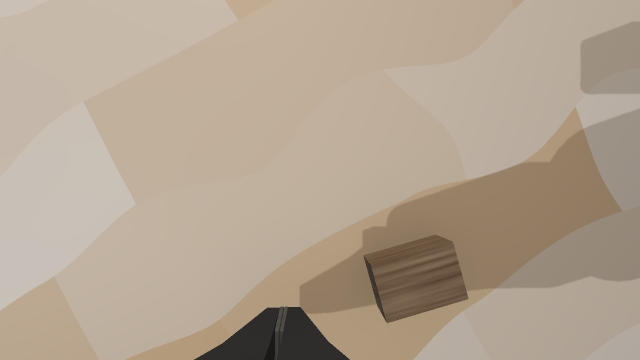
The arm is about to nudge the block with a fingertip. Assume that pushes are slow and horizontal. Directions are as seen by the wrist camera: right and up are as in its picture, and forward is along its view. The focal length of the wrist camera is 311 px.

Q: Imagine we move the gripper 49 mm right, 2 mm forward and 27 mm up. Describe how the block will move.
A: It slides, and turns clockwise by about 30° (seen from above).
